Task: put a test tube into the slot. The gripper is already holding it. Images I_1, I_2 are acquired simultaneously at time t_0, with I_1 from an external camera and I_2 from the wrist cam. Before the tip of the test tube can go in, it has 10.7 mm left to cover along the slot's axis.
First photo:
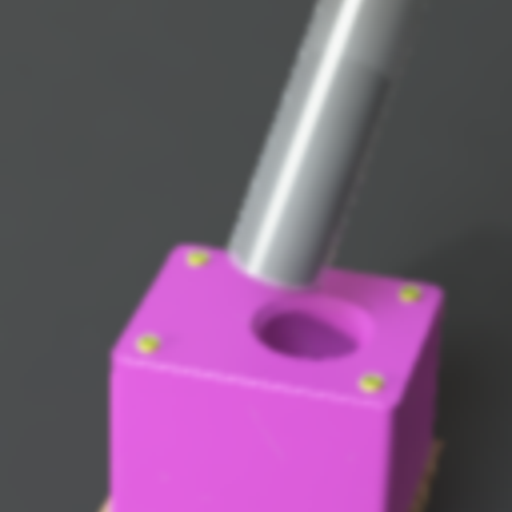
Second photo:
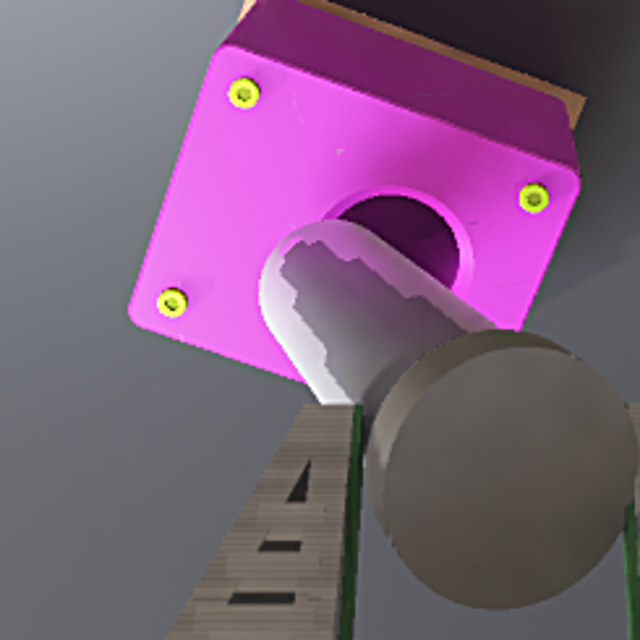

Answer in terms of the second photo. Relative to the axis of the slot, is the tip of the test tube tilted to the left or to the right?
Left

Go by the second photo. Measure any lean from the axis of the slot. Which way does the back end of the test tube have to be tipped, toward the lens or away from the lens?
Away from the lens

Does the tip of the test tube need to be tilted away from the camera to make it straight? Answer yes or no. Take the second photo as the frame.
no
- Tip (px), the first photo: [273, 273]
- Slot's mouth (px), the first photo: [312, 326]
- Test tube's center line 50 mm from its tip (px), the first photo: [368, 15]
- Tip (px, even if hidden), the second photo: [327, 287]
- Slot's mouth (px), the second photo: [391, 264]
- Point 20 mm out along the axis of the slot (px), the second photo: [379, 326]
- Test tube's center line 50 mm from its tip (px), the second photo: [436, 398]
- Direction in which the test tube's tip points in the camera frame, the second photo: [-0.31, -0.11, 0.94]
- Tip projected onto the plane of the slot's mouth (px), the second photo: [336, 256]
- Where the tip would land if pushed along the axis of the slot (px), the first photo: [271, 324]
